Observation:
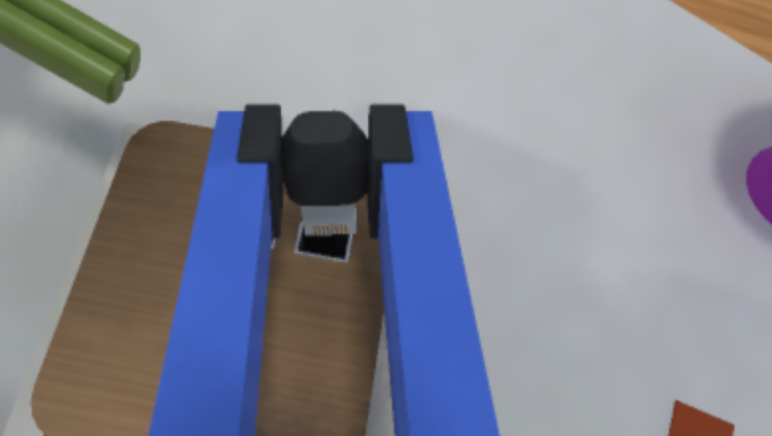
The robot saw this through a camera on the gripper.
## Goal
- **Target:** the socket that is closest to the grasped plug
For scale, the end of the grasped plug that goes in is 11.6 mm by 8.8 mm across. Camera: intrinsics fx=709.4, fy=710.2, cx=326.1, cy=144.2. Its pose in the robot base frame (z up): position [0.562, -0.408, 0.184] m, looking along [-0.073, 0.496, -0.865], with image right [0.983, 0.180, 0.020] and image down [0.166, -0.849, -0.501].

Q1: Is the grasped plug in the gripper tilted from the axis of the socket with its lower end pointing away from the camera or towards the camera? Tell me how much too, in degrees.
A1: Towards, 9°
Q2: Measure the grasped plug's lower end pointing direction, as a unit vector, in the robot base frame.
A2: [0.11, -0.15, -0.98]
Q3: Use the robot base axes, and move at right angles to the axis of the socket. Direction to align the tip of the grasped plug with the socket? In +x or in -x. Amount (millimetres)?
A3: -x, 2 mm
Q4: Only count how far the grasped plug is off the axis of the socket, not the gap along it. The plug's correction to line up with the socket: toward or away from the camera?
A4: Away
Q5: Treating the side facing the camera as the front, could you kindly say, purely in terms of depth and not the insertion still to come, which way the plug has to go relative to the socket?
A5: Toward the back
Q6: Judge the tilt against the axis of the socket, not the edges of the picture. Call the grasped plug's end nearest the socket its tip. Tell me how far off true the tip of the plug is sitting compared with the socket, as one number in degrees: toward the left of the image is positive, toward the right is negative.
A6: -5°
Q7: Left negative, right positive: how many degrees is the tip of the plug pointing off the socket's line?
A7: 5°
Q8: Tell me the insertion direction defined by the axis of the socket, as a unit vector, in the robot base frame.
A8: [0.00, 0.00, -1.00]
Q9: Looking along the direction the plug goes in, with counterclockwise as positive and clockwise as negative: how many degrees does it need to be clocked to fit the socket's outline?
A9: -11°
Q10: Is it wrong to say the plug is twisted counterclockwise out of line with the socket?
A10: No
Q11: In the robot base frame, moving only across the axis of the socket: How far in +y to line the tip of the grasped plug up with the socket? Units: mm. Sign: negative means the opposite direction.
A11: 1
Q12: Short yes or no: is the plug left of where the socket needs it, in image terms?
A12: No
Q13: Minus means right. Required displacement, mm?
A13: 1 mm
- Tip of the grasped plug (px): [330, 222]
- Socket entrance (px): [323, 242]
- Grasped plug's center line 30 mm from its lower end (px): [322, 138]
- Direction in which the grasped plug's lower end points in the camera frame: [0.06, 0.64, 0.77]
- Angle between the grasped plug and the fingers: 77°
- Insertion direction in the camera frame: [-0.02, 0.50, 0.87]
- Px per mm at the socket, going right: 4.0
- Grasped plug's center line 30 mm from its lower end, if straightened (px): [334, 159]
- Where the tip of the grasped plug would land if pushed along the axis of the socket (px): [329, 248]
